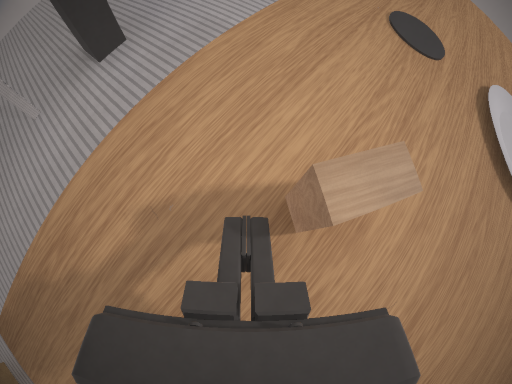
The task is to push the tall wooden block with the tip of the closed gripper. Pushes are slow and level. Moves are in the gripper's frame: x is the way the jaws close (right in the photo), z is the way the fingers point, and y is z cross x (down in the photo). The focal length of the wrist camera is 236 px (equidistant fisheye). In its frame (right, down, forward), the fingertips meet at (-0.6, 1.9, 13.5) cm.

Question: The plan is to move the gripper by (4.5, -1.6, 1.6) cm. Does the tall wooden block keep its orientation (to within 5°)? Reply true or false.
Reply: false

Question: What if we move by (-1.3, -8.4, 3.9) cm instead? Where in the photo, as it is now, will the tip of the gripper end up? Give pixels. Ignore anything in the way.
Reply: (226, 66)

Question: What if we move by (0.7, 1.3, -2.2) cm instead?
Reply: (259, 267)

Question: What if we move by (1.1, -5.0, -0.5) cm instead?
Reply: (272, 146)

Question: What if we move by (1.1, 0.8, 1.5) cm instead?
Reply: (263, 219)
